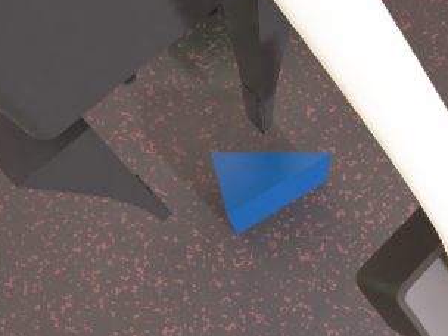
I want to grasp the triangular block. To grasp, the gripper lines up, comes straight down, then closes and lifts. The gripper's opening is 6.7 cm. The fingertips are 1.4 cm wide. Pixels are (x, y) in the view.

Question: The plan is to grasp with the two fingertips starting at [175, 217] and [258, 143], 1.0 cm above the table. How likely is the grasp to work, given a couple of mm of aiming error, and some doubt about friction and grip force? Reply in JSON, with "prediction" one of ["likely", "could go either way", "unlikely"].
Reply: {"prediction": "could go either way"}
